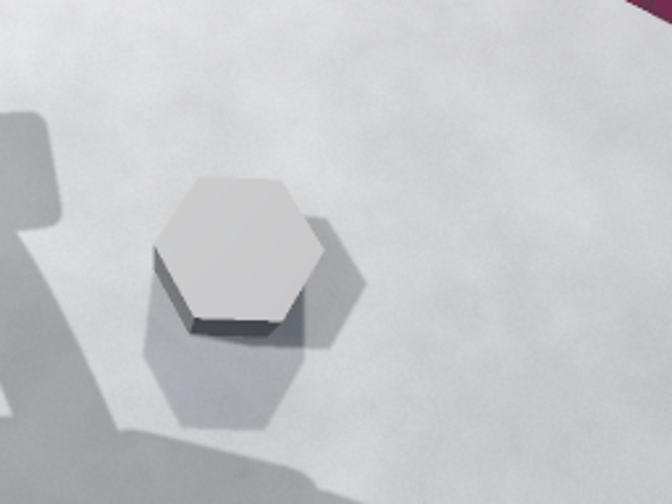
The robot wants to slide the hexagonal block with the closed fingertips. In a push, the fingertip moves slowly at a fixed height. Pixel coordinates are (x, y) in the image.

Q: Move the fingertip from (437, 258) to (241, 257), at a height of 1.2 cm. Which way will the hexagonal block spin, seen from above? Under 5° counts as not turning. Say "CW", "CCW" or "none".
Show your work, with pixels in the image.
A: In the image, it goes mostly left.
The center of mass is at (233, 260).
The push's line passes through the center of mass.
Pushing left, through the center of mass, slides it with almost no turn.
Answer: none
